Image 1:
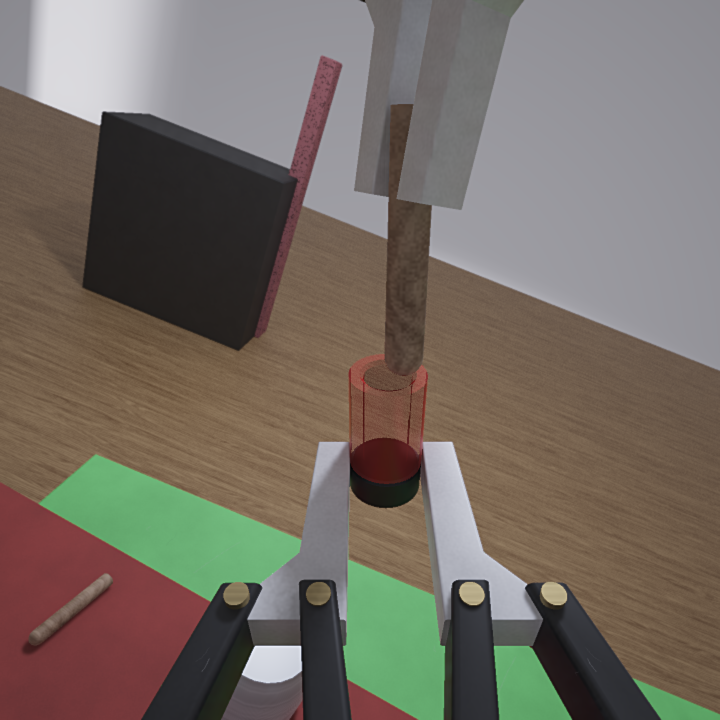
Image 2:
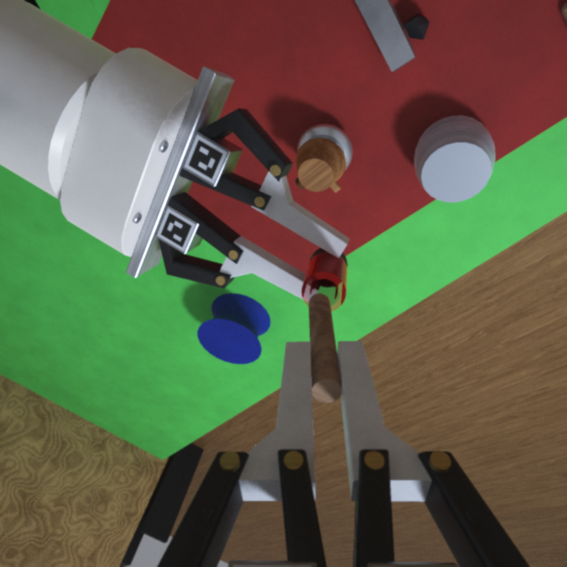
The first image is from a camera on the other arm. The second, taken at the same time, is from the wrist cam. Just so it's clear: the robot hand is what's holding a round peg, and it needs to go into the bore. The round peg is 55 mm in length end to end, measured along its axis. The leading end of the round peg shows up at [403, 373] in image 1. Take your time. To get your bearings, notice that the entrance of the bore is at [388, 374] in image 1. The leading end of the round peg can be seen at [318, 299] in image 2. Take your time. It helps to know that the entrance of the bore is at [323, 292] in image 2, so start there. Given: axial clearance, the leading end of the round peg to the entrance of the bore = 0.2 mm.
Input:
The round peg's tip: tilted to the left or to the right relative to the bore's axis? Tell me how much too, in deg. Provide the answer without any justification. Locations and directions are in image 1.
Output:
0 deg
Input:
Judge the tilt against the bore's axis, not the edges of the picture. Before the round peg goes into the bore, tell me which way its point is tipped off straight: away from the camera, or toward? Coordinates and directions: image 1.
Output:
Toward
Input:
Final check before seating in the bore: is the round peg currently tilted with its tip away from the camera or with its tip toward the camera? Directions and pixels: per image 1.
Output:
It is tilted with its tip 8° toward the camera.
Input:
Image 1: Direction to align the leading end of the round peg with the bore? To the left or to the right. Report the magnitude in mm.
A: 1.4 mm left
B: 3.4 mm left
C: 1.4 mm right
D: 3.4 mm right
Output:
B
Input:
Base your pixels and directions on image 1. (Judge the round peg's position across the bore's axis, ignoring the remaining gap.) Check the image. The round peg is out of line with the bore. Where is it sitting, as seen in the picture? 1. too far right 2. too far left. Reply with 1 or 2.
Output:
1
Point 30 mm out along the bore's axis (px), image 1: [392, 247]
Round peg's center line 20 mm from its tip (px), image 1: [406, 288]
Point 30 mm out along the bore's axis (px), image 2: [317, 328]
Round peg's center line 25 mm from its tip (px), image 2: [321, 333]
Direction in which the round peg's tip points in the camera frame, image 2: [0.03, -0.45, 0.89]
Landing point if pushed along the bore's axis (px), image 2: [318, 298]
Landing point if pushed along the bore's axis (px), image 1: [403, 374]
